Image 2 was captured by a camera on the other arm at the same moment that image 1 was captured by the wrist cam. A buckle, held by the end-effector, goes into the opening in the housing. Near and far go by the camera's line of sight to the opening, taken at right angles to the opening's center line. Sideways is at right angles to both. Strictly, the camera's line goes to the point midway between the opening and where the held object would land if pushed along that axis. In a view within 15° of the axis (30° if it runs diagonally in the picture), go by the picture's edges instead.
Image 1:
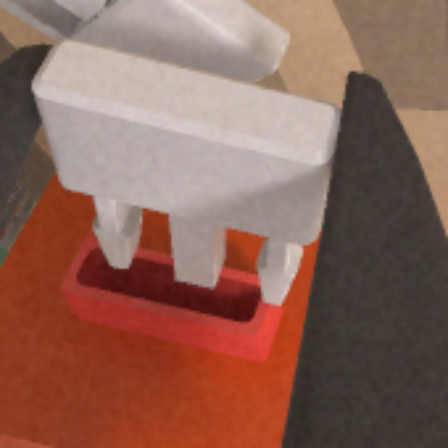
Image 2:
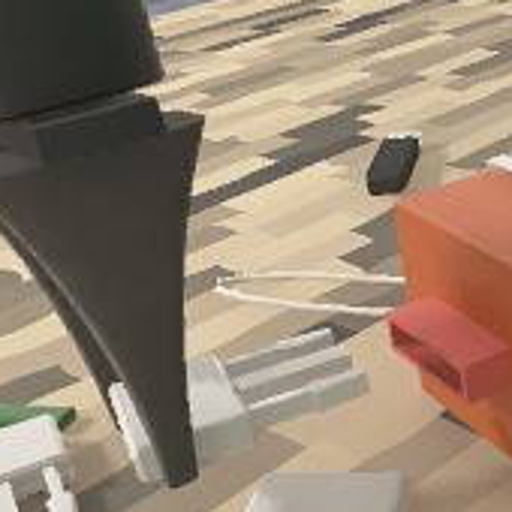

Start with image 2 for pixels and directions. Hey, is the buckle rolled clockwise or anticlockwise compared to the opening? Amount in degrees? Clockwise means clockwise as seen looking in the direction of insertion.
anticlockwise, 3 degrees
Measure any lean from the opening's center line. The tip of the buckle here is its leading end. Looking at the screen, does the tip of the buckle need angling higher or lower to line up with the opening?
Higher
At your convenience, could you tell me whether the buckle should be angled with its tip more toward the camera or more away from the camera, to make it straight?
Away
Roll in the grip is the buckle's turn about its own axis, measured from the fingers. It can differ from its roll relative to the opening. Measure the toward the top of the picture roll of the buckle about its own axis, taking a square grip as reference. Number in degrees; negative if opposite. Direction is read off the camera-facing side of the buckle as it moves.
-6
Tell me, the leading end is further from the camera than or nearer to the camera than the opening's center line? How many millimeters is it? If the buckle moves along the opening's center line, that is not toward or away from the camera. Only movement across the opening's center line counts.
further, 5.8 mm
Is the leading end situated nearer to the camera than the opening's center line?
no
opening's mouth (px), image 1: (169, 284)
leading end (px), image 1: (201, 269)
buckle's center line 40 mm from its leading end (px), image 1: (193, 121)
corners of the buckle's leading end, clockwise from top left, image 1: (122, 234), (290, 274), (281, 306), (108, 265)
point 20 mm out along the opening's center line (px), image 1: (143, 225)
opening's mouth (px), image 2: (425, 357)
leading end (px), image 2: (348, 358)
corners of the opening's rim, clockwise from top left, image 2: (389, 320), (460, 370), (463, 397), (393, 344)
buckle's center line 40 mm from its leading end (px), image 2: (151, 424)
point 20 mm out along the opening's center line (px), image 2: (338, 393)
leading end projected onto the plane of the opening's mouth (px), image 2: (405, 336)
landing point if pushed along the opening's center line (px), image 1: (214, 306)
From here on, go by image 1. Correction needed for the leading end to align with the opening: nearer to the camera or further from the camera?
further
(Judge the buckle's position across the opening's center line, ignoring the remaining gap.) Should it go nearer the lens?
No
